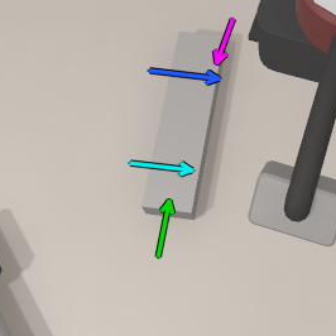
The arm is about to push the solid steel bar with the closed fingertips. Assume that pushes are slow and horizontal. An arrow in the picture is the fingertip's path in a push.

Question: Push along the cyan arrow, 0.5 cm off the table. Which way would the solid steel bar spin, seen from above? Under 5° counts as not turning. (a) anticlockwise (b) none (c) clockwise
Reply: a

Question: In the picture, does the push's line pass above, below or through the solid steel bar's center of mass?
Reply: Below it

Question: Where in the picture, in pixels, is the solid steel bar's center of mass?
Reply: [186, 122]
